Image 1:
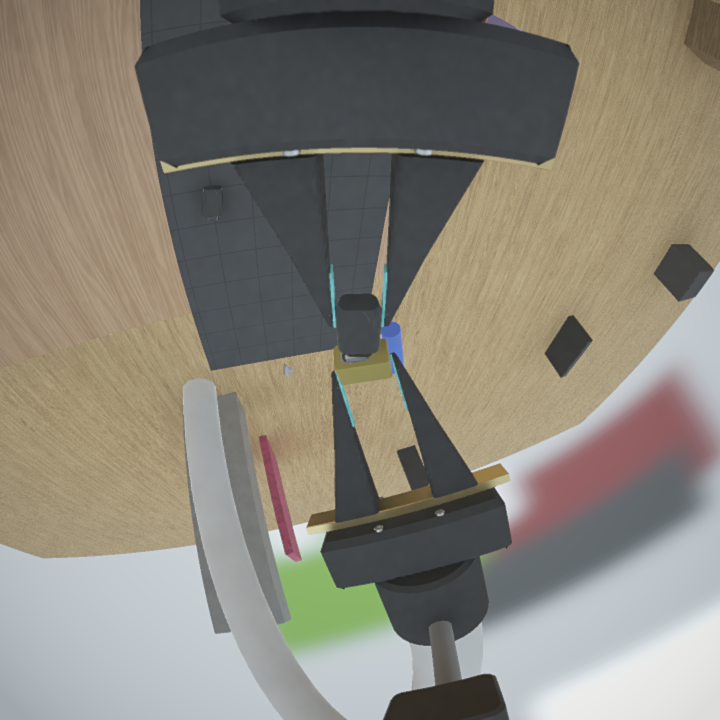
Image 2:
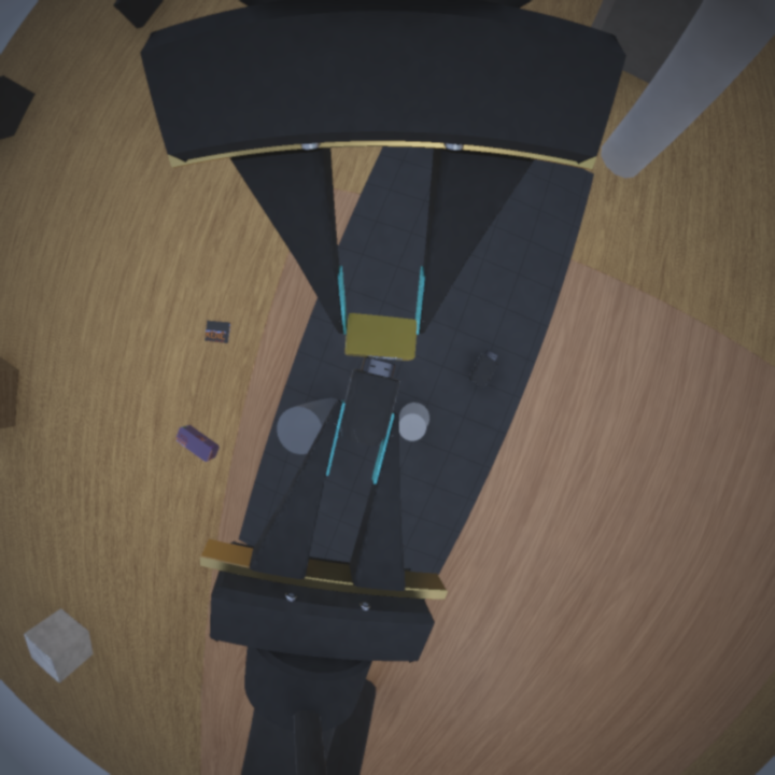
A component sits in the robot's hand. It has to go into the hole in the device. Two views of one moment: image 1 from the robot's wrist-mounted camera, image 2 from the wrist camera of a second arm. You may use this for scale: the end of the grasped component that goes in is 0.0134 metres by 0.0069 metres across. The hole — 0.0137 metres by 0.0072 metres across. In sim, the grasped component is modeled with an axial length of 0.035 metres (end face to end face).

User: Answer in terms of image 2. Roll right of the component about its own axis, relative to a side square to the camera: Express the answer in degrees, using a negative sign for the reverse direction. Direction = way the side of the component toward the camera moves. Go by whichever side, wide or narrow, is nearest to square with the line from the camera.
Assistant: 10

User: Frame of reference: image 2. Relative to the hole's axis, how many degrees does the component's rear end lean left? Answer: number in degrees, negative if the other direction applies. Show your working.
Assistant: Tip at x=380, y=360
30 mm back along its center line: x=362, y=429
If it were straight, that would be at x=374, y=431
The difference has a component of 11.6 px left
At about 2.37 px/mm, that's 11.6 / 2.37 = 4.9 mm
Its rear end leans asin(4.9 / 30) = 9° that way, so its tip points right
Final answer: 9

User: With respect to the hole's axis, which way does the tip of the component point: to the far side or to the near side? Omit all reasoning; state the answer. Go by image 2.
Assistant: Near side

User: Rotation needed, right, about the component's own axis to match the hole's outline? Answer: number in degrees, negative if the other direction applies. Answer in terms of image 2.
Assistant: -4
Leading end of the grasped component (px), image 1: x=358, y=351
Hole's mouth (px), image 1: x=355, y=354
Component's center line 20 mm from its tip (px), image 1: x=358, y=325
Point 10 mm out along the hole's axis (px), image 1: x=352, y=344
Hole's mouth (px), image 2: x=385, y=357
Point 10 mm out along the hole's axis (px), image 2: x=383, y=381
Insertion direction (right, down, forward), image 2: [0.08, -1.00, -0.01]
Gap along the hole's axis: 1.2 mm
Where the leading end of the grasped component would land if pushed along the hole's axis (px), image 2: x=380, y=357
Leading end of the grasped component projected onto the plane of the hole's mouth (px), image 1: x=359, y=353

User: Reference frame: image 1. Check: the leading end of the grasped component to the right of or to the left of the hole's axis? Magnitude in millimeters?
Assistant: 2.1 mm right

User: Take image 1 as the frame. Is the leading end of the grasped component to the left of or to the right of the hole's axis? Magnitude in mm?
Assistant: 2.1 mm right
